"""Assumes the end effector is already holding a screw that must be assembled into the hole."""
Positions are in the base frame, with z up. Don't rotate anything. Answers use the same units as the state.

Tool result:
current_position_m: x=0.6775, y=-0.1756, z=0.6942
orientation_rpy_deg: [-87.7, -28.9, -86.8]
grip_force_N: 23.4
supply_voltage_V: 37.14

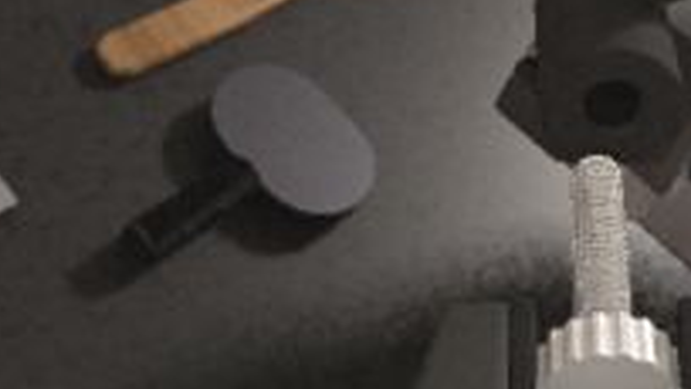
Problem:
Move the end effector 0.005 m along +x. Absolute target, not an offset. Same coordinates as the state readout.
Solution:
x=0.6825, y=-0.1756, z=0.6942
